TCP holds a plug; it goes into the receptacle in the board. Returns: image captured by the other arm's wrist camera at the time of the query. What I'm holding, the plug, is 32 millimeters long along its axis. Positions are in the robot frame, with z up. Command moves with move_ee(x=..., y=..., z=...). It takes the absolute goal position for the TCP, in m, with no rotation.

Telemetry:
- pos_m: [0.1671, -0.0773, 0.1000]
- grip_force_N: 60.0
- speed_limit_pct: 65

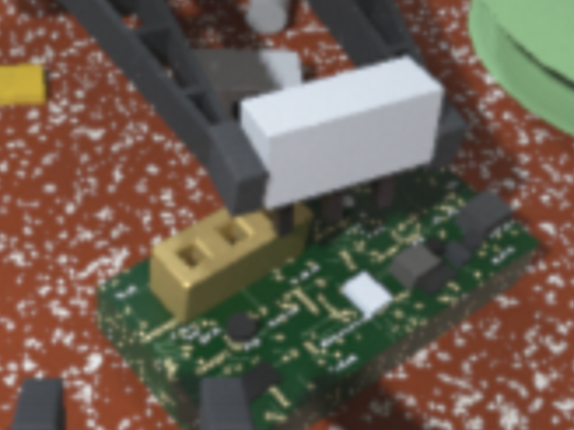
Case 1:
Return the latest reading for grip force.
60.0 N
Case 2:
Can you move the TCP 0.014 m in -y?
move_ee(x=0.1671, y=-0.0913, z=0.1000)
